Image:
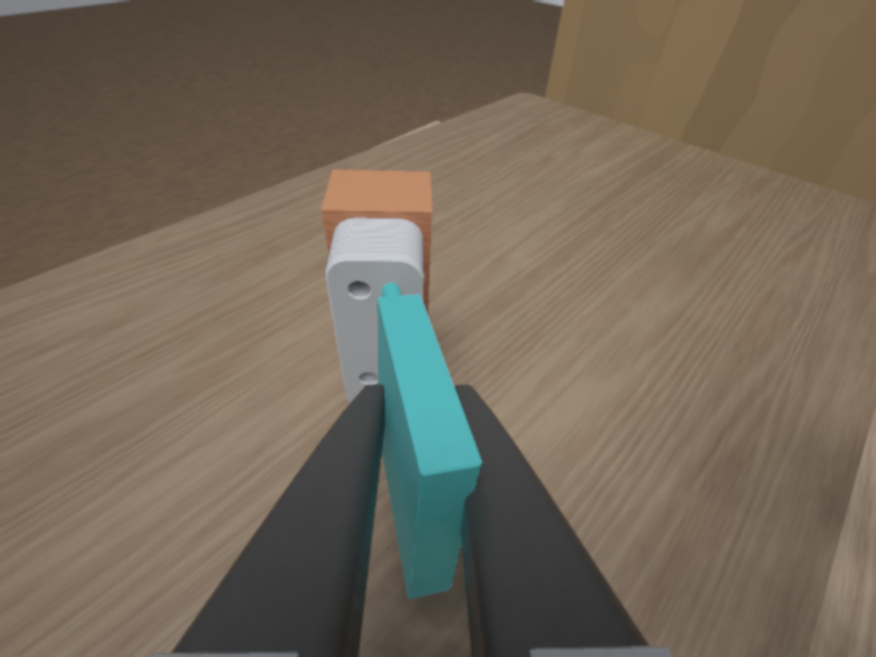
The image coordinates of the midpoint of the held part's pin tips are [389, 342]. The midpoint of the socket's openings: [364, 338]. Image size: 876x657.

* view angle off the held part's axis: 42°
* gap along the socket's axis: 2 mm
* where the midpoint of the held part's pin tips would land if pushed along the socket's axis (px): [389, 336]
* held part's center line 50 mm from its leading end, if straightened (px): [380, 503]
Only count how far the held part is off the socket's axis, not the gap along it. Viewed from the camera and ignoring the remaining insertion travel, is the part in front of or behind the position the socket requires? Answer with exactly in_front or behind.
in_front
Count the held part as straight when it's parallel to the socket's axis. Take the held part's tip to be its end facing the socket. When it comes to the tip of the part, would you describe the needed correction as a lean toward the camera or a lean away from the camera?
Toward
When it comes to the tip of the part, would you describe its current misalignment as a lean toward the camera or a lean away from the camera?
Away
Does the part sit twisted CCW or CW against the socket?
It sits twisted 3° CW.
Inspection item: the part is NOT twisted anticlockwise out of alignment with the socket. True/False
True
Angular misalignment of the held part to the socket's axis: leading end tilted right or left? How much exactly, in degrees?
left, 11°
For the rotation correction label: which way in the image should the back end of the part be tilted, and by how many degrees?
Left, 11°
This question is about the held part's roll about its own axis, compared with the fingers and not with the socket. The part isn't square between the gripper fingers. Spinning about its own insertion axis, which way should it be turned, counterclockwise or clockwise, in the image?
counterclockwise
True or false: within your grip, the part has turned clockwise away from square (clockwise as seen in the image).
True
